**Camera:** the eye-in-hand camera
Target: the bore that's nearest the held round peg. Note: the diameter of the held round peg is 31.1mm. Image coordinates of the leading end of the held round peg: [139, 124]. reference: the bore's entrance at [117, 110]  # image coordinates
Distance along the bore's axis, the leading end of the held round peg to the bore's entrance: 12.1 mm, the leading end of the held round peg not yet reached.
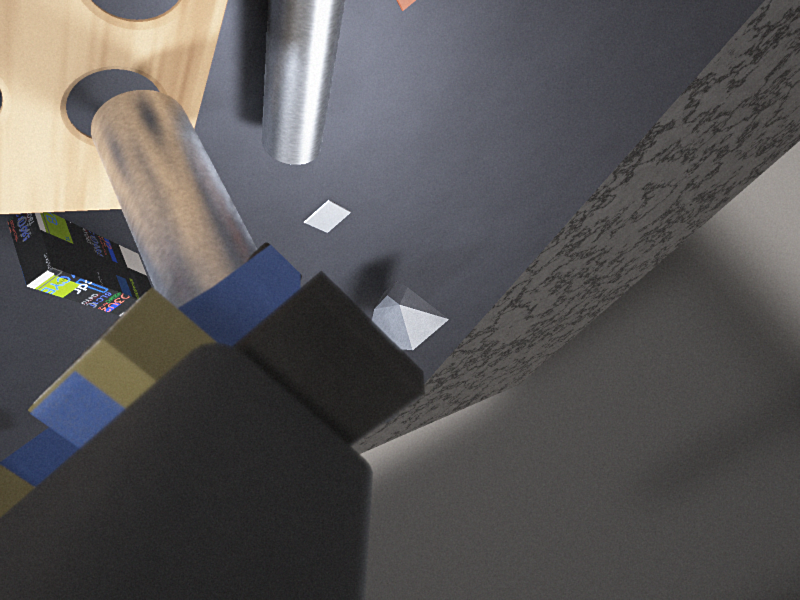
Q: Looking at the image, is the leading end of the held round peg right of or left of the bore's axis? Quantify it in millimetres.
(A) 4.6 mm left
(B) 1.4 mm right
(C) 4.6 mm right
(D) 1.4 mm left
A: C
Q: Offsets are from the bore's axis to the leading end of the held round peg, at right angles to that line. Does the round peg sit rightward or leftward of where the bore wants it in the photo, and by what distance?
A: Rightward, 4.6 mm
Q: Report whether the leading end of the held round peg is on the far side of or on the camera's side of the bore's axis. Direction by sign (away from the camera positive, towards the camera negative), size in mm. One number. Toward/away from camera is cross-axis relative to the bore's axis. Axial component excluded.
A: -2.2
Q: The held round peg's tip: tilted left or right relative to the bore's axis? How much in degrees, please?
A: 1 degree left
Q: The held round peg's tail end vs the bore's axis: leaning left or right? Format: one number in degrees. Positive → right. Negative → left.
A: 1
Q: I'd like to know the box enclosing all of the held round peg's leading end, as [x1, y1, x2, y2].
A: [96, 91, 180, 155]
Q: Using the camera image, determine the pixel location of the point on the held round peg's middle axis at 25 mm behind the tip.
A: [163, 176]
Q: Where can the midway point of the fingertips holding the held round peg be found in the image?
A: [231, 305]
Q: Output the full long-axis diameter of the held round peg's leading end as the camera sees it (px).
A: 84
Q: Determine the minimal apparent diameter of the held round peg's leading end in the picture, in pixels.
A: 64
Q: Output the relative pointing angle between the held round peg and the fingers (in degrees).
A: 47
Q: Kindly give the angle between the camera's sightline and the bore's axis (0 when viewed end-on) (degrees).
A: 41
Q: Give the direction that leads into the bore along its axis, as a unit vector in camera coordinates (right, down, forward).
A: [-0.48, -0.79, 0.38]
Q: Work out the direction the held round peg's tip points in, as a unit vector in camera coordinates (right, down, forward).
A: [-0.49, -0.79, 0.38]
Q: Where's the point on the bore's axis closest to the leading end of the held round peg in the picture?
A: [128, 133]
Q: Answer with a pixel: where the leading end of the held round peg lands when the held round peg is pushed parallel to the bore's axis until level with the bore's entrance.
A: [129, 101]
